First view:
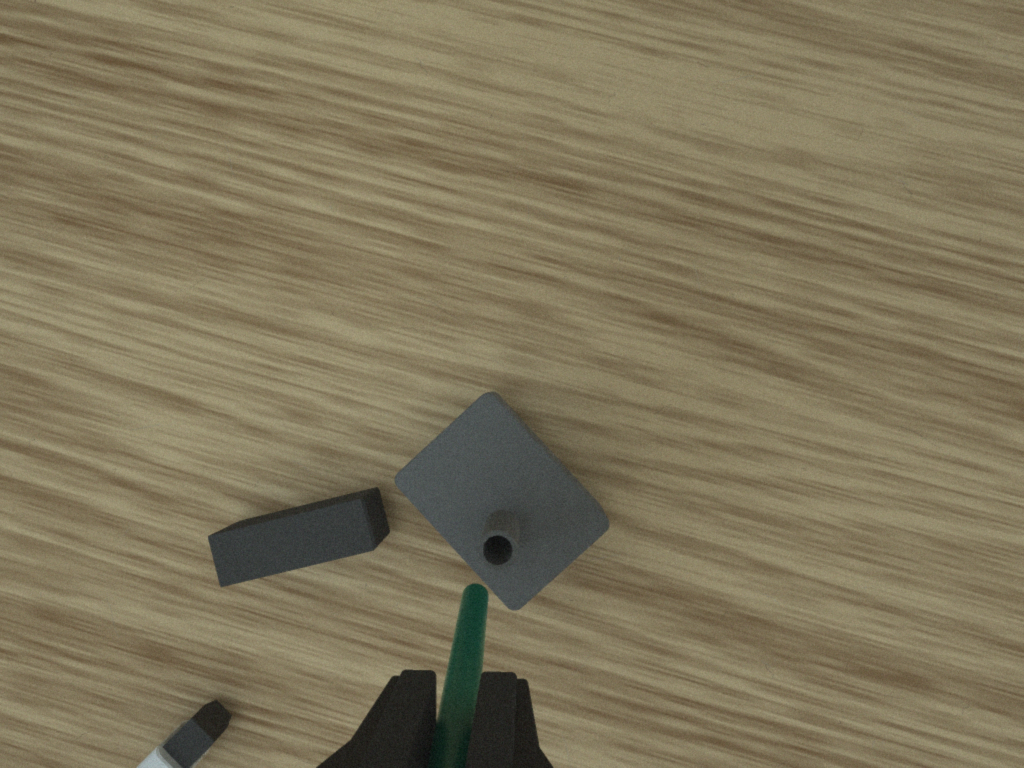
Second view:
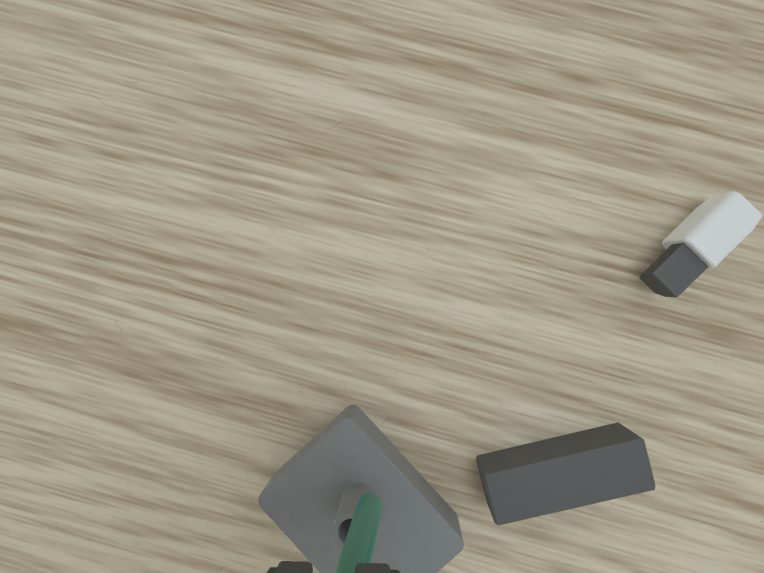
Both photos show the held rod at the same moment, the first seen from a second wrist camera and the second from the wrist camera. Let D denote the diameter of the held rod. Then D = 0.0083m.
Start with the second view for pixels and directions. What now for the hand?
Swing the held rod's back end 3° right, pivoting on its tip. Shift the held rod 4 mm left and 13 mm away from the camera. Then guide it straight in.
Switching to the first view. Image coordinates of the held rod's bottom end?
[475, 596]
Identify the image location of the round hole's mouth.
[497, 550]
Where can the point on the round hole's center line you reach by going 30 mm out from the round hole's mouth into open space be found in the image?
[489, 590]
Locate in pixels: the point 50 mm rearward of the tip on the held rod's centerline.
[459, 705]
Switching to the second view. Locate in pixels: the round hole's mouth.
[352, 532]
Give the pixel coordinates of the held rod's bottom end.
[369, 506]
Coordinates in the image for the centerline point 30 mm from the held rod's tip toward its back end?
[356, 558]
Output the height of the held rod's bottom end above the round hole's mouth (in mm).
6 mm
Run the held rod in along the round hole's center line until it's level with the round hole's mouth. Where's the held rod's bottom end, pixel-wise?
[371, 497]
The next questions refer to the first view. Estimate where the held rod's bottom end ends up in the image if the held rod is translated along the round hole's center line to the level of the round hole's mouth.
[477, 587]
